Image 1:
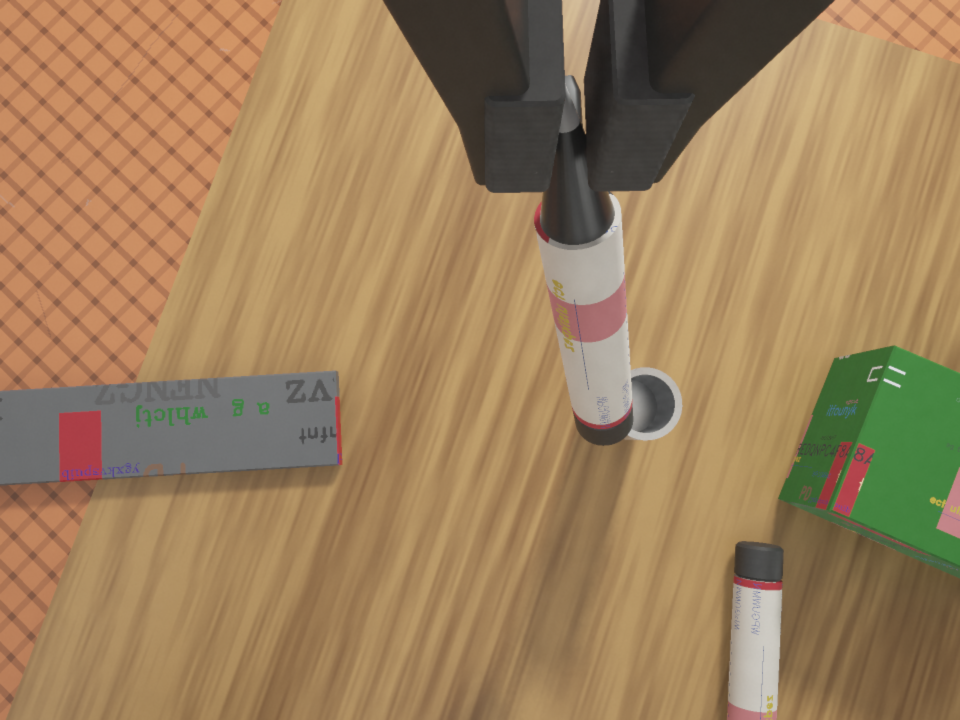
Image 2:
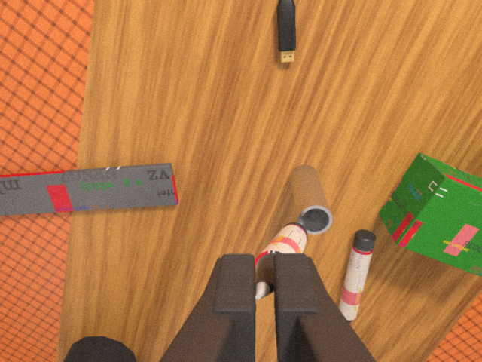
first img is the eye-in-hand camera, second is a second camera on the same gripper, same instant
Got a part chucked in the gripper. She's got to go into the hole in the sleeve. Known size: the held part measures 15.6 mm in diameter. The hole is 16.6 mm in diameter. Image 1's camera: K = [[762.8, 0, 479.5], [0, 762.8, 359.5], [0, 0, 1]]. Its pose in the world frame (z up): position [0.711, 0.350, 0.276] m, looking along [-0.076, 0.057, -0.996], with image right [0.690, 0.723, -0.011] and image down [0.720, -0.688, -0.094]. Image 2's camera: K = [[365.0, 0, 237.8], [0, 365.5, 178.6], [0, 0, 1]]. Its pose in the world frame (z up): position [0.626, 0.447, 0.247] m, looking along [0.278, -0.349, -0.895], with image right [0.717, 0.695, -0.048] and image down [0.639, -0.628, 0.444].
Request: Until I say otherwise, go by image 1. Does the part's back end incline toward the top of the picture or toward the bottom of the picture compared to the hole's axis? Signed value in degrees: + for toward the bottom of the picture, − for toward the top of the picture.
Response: -25
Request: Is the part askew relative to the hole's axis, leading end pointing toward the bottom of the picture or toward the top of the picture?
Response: Down
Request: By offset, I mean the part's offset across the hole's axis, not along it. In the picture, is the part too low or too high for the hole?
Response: It's too low in the picture.
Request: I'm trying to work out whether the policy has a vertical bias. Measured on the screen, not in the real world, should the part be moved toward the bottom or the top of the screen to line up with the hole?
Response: Top
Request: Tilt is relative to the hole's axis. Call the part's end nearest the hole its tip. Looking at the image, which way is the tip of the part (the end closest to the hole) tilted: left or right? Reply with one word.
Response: right
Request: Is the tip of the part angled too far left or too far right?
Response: Too far right
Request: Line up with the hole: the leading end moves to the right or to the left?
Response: Right
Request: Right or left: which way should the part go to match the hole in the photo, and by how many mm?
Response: Right, 13.0 mm
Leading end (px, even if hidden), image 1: [604, 420]
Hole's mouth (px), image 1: [645, 403]
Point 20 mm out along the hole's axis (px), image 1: [661, 400]
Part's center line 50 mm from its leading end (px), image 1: [590, 318]
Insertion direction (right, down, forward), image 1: [0.01, 0.09, 1.00]
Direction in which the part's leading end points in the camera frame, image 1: [0.19, 0.51, 0.84]
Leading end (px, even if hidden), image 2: [294, 235]
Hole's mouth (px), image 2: [315, 220]
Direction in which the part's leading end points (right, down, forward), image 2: [0.24, -0.01, 0.97]
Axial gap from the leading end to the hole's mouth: 0.0082 m
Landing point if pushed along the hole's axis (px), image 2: [293, 227]
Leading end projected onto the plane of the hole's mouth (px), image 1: [599, 421]
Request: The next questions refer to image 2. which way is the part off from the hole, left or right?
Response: left
